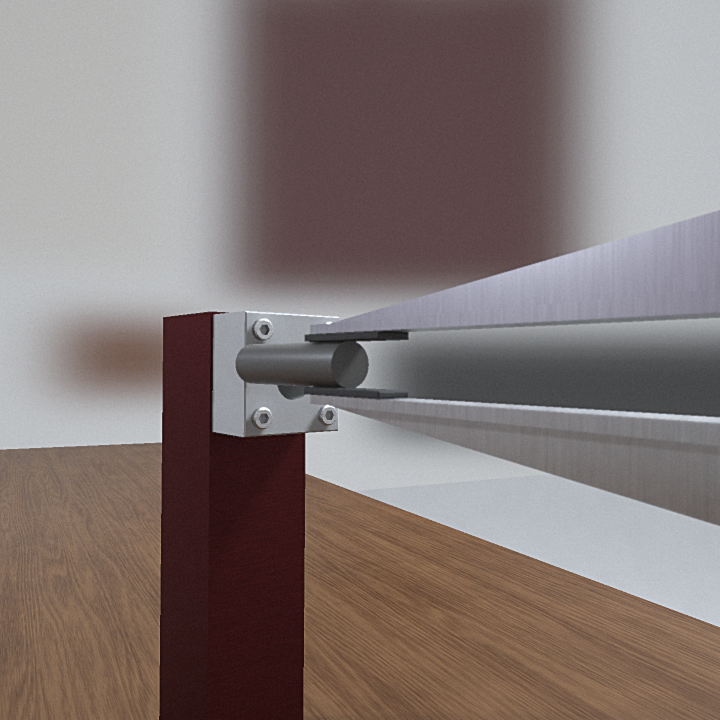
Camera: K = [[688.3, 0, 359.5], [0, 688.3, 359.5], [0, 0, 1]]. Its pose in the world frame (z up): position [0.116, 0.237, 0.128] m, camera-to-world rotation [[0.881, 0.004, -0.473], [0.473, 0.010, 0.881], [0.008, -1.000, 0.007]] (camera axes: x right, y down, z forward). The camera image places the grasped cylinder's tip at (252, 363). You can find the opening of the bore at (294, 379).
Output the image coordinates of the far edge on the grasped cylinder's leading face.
(269, 364)
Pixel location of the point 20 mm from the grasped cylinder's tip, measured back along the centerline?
(289, 364)
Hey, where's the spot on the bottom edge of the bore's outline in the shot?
(293, 400)
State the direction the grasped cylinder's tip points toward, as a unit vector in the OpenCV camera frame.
[-0.63, 0.00, 0.78]
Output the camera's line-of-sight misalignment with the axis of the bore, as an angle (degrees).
33.4
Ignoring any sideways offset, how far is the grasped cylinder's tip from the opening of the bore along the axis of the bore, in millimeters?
2.6 mm
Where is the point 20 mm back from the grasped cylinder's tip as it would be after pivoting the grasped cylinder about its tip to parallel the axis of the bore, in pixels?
(289, 364)
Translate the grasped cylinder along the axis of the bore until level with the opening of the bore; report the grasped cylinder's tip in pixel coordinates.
(248, 363)
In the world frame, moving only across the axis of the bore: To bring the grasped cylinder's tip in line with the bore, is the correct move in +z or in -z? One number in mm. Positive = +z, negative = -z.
-4.9
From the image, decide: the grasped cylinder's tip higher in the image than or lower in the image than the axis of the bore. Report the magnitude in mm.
4.6 mm higher
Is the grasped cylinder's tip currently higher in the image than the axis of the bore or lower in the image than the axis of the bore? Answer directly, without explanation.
higher
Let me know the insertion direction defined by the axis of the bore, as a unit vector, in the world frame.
[-0.92, 0.39, 0.00]
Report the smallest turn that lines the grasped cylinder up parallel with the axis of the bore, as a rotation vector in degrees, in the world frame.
[0, 0, 0]
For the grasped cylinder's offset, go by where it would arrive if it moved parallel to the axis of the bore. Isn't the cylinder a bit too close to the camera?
Yes
